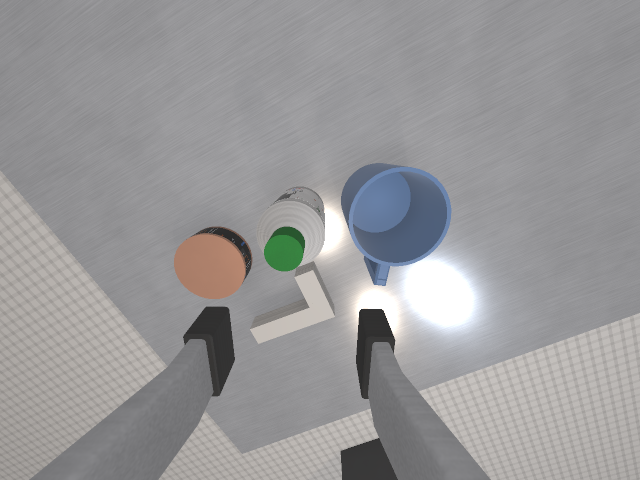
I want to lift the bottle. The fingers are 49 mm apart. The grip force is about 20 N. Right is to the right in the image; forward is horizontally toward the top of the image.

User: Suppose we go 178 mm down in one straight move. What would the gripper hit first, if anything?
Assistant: The bottle
